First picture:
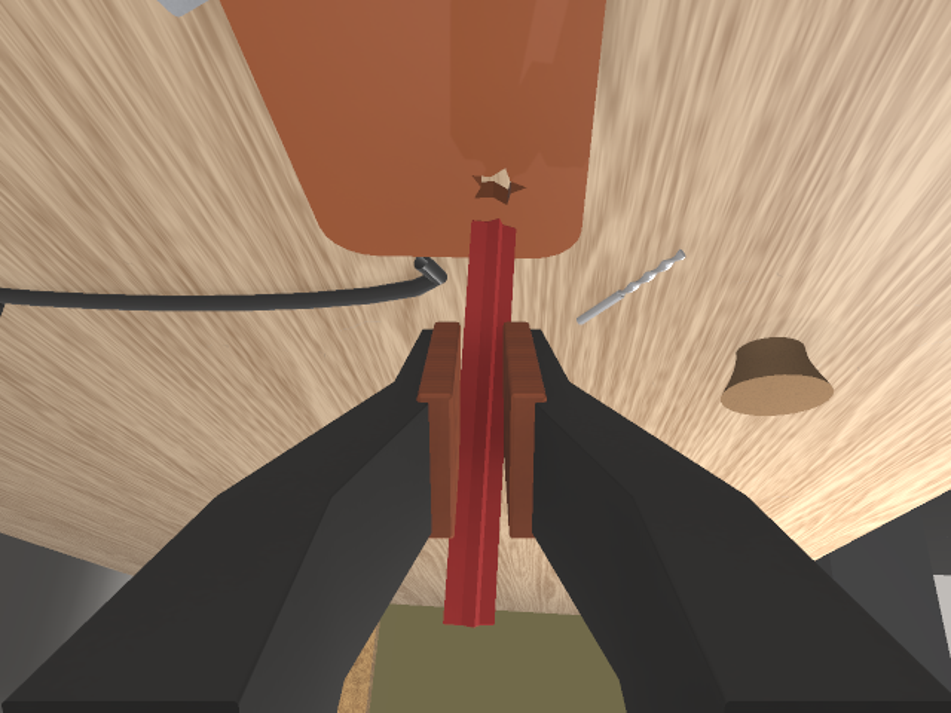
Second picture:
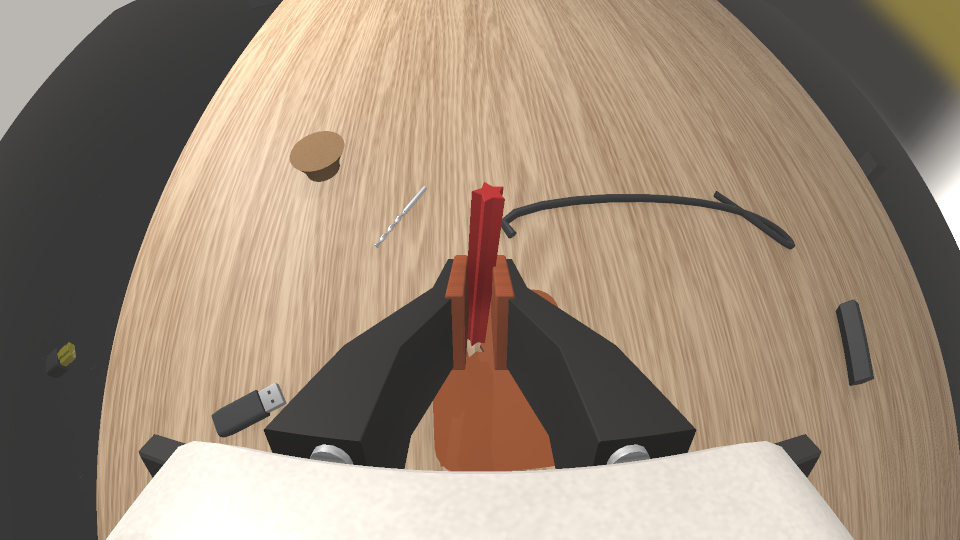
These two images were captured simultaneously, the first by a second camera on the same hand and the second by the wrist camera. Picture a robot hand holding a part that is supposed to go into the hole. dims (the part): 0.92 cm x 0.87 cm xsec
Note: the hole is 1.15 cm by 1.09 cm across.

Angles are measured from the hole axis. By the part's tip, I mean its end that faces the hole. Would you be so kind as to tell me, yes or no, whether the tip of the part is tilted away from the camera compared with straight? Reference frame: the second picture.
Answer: No

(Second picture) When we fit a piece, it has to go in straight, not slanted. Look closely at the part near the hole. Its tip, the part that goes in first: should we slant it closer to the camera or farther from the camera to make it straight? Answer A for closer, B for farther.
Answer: B

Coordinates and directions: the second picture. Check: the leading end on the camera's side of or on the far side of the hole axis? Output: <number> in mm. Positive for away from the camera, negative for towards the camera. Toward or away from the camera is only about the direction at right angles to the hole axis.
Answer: 0.3
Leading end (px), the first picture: (491, 226)
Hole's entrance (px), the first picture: (497, 187)
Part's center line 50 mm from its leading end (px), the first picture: (475, 484)
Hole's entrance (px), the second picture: (472, 344)
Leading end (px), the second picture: (475, 337)
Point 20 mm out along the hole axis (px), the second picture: (475, 329)
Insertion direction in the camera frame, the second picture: [-0.06, 0.47, 0.88]
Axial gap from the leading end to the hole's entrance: 9.6 mm
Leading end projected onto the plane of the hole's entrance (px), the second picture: (474, 344)
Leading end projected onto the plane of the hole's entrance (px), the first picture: (494, 187)
